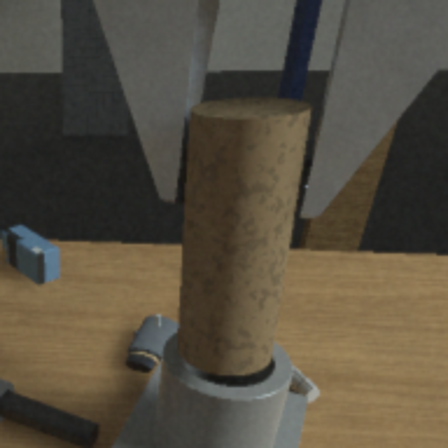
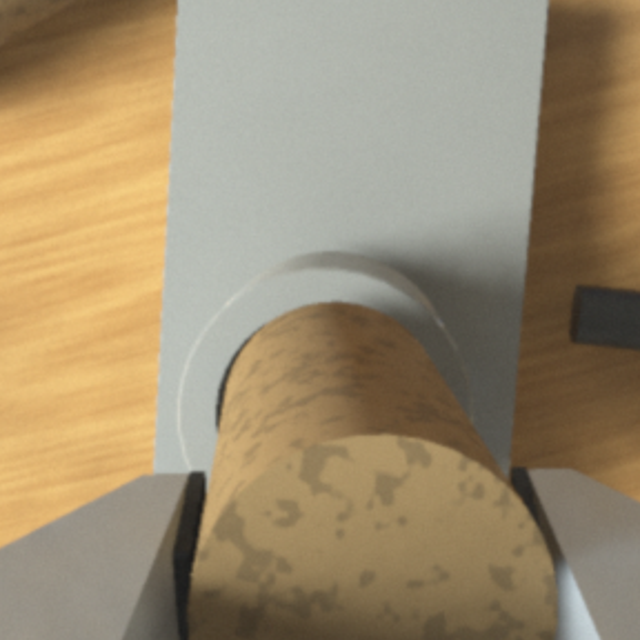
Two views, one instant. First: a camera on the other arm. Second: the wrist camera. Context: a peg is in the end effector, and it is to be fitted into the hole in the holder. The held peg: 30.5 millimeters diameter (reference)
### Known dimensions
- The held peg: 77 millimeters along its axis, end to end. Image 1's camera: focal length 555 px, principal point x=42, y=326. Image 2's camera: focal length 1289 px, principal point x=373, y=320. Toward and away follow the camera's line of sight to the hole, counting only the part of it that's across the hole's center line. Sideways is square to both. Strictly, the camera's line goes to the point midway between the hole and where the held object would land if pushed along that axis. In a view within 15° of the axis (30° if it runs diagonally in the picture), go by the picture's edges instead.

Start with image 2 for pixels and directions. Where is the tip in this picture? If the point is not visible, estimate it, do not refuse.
x=333, y=408

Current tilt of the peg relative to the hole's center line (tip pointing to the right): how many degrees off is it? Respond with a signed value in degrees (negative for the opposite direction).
-3

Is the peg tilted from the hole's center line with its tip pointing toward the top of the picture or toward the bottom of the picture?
Up

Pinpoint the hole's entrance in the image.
x=325, y=415

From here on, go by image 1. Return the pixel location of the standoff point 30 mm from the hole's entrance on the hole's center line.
x=240, y=280

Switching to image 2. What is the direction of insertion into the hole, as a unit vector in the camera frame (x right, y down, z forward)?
[-0.01, -0.11, 0.99]

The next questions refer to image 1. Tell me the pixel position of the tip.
x=223, y=349

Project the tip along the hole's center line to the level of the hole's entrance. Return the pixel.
x=221, y=359

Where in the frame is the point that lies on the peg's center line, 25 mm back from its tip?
x=230, y=281

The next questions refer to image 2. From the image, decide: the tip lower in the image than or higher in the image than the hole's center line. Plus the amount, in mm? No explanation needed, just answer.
1.8 mm higher

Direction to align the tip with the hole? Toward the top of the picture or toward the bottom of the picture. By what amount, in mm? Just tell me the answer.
1.8 mm down

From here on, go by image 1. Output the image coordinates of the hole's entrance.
x=226, y=357

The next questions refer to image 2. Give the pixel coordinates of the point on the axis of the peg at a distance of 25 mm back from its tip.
x=342, y=454

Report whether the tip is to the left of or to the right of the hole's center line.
Right

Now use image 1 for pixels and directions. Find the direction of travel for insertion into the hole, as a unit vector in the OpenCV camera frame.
[0.04, 0.83, 0.56]

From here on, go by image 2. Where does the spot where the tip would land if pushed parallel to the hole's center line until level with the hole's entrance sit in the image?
x=334, y=403

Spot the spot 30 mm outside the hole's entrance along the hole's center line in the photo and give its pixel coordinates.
x=319, y=461

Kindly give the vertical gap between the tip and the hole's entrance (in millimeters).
4.2
